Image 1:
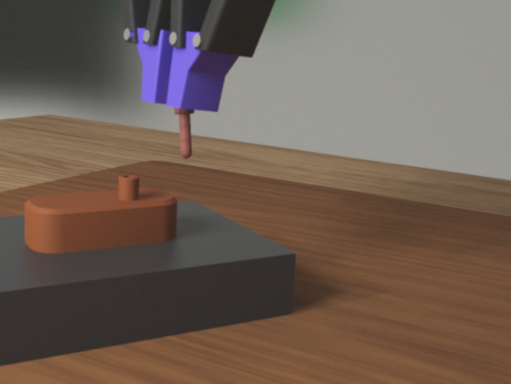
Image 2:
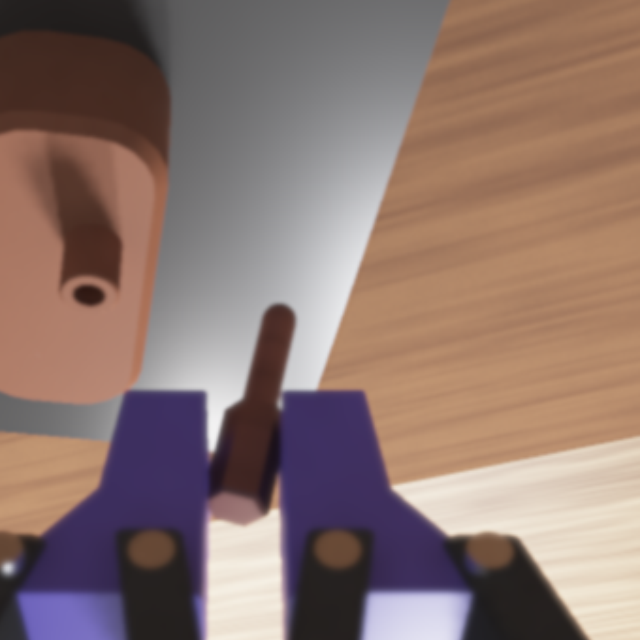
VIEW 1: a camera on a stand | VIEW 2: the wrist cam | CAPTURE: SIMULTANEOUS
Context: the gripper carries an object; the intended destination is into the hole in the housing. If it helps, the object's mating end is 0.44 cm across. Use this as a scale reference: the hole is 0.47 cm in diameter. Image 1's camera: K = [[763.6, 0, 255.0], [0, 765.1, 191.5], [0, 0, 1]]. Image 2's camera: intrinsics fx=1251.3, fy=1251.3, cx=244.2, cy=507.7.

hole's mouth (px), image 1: (128, 176)
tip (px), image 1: (186, 158)
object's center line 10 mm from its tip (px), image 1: (185, 132)
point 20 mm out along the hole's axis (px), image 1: (129, 128)
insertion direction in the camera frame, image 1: [-0.05, 0.97, 0.22]
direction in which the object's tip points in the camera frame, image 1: [0.05, 1.00, 0.05]
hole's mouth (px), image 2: (89, 295)
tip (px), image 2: (282, 308)
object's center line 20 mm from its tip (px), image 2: (252, 432)
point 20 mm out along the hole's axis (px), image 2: (79, 413)
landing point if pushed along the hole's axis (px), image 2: (281, 242)
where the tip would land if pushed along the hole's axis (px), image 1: (185, 186)

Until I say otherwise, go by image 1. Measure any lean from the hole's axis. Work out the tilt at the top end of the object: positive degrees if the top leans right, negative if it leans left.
-4°

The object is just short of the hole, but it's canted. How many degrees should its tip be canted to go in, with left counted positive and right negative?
+4°

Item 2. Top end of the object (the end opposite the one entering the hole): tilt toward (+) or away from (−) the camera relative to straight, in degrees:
-10°

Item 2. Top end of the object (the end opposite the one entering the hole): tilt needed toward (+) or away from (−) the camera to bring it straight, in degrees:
10°

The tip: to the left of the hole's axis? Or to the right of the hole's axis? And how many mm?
right, 22.7 mm

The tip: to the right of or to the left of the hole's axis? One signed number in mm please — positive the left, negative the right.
-22.7

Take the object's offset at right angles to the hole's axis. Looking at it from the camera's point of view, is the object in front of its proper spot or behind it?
front

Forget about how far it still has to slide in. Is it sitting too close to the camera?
Yes

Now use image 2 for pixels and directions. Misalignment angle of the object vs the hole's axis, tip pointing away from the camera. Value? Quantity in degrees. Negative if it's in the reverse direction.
1

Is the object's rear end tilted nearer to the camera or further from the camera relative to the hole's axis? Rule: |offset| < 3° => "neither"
neither

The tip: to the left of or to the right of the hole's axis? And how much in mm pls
right, 25.5 mm

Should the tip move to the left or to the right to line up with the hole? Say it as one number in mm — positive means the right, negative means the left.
-25.5
